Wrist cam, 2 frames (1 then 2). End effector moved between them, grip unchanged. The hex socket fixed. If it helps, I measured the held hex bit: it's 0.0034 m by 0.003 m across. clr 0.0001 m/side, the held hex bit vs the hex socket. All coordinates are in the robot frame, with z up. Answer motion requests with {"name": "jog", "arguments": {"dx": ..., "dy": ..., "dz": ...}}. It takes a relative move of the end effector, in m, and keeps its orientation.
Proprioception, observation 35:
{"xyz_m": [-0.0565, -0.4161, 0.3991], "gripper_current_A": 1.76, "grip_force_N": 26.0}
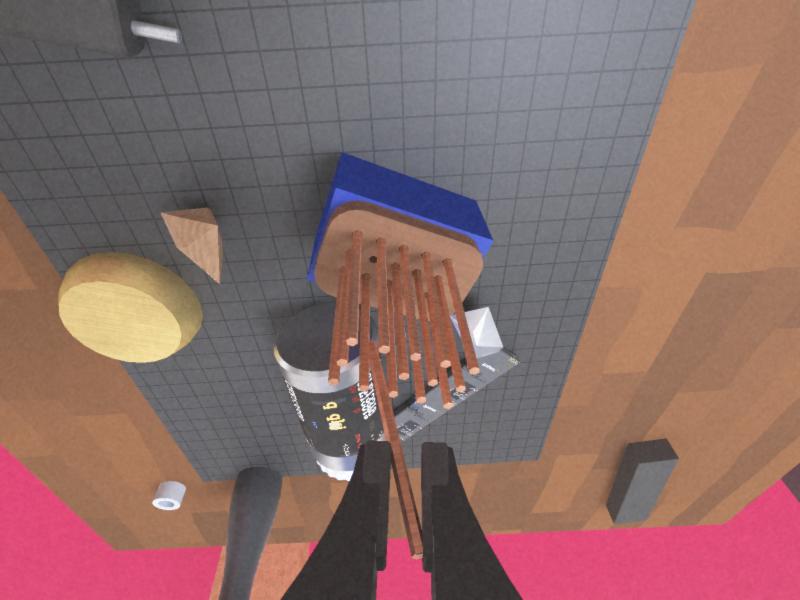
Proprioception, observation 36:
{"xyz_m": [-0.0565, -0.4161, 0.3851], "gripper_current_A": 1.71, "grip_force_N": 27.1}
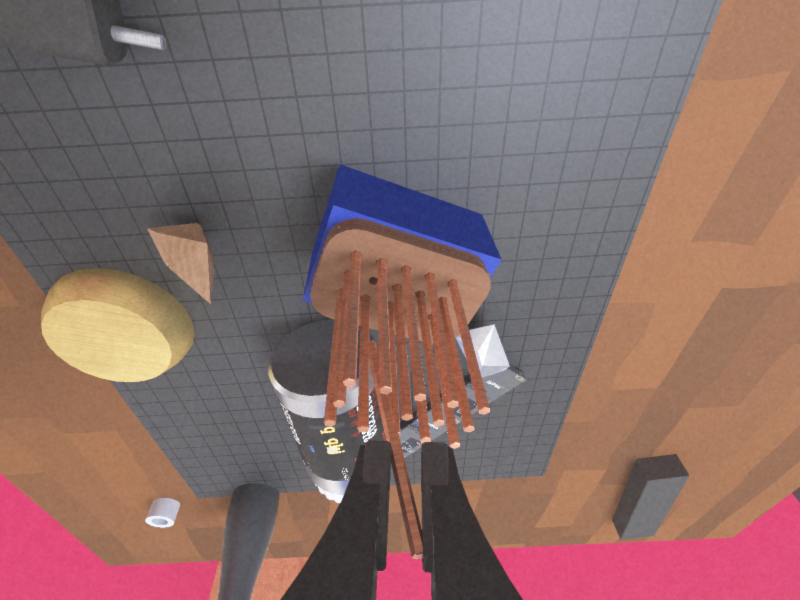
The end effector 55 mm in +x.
{"name": "jog", "arguments": {"dx": 0.0550, "dy": 0.0000, "dz": 0.0000}}
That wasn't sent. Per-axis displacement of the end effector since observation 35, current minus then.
[0.0000, 0.0000, -0.0140]
